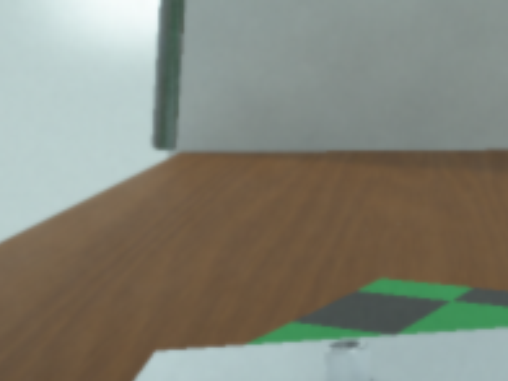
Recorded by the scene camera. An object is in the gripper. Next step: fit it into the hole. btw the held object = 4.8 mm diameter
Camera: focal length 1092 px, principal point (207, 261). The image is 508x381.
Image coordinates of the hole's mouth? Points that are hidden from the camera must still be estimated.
(345, 344)

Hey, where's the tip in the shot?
(164, 146)

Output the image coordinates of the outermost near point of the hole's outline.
(346, 348)

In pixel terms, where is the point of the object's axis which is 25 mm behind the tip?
(171, 20)

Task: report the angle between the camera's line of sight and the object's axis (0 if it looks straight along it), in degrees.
68.5°

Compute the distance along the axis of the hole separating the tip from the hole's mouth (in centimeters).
3.92 cm

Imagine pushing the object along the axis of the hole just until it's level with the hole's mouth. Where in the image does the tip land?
(187, 339)

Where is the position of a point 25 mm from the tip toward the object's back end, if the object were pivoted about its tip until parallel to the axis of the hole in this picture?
(148, 16)

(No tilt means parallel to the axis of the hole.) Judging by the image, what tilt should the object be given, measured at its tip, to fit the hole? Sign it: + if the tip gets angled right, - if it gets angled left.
10.6°

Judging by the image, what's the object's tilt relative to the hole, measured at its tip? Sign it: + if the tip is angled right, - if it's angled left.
-10.6°

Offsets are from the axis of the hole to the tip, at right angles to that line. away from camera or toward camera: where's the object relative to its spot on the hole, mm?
away from camera, 16.3 mm

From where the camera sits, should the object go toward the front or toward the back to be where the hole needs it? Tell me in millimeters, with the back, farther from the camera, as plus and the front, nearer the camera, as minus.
-16.3 mm

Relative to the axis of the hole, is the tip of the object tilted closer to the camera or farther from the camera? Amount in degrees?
farther, 16.7°

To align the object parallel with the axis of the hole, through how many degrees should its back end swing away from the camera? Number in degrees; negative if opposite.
16.7

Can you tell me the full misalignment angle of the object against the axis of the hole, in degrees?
19.7°
